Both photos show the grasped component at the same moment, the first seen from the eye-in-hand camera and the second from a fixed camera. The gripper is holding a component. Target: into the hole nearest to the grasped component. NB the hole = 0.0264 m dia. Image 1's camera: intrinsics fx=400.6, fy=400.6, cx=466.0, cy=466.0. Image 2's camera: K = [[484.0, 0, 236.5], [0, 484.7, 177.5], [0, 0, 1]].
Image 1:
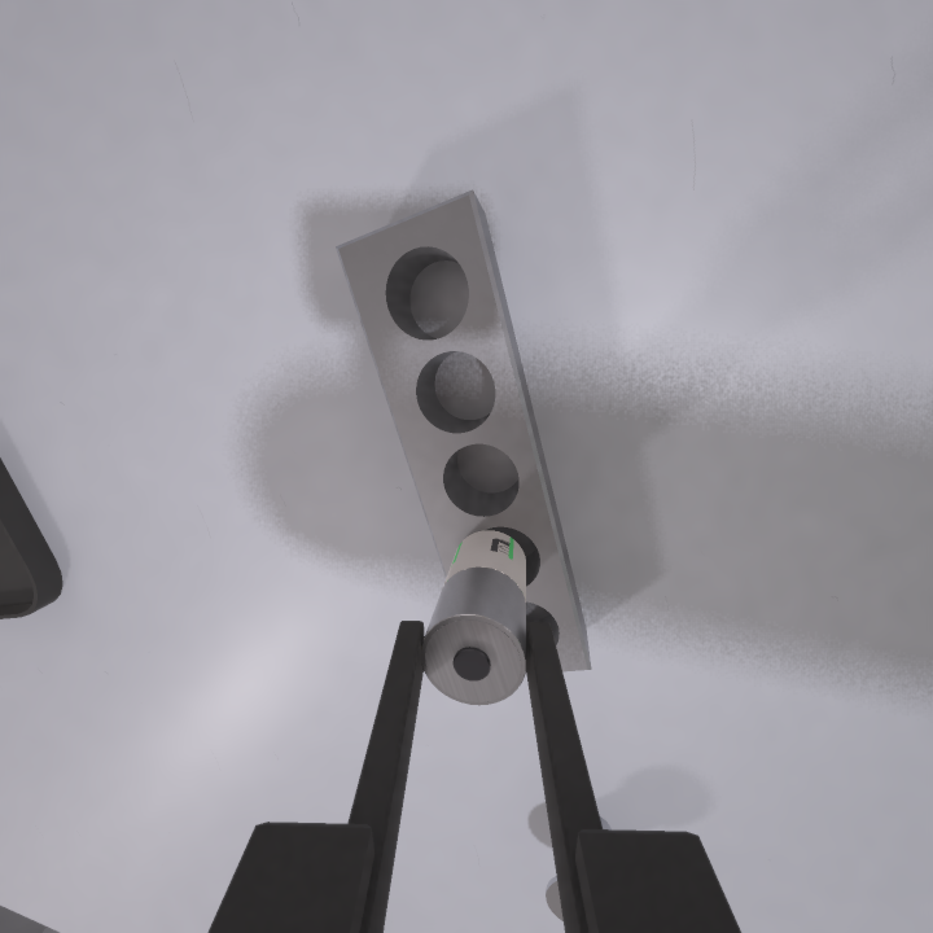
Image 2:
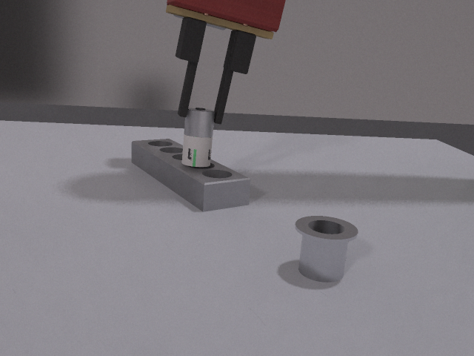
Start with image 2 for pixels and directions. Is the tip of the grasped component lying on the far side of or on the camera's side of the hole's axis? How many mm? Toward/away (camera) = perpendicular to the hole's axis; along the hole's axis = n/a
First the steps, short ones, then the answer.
Image 2: leading end at (196, 164), hole at (200, 165)
Image 1: leading end at (490, 563), hole at (503, 560)
Let g be the gap along the axis, d the offset away from image 2's camera, and s the offset to the right in image 2
s ≈ -4.3 mm
In image 2 it looks 0.5 mm out along the axis: 0.97 g + 0.26 d = 0.5
In image 1 it looks 2.2 mm out along the axis: 0.52 g - 0.85 d + 0.04 s = 2.2
Solving: g = 1.1 mm, d = -2.1 mm
Answer: camera's side, 2.1 mm

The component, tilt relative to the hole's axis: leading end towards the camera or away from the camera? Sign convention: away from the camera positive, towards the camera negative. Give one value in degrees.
-4

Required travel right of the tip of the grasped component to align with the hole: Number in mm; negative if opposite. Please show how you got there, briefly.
Leading end at (196, 164), hole at (200, 165)
Gap along the axis ≈ 1.1 mm
Pushed straight in, it lands at (195, 165)
Its miss has a component of 4.6 px left
Scale that way ≈ 1.09 px/mm
Offset = 4.6 / 1.09 = 4.2 mm
Answer: 4.2
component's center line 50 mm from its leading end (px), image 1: (472, 662)
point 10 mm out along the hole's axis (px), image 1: (500, 575)
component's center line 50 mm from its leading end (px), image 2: (200, 109)
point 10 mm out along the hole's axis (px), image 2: (201, 154)
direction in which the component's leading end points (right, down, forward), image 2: [-0.10, 0.97, 0.21]
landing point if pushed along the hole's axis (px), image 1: (490, 561)
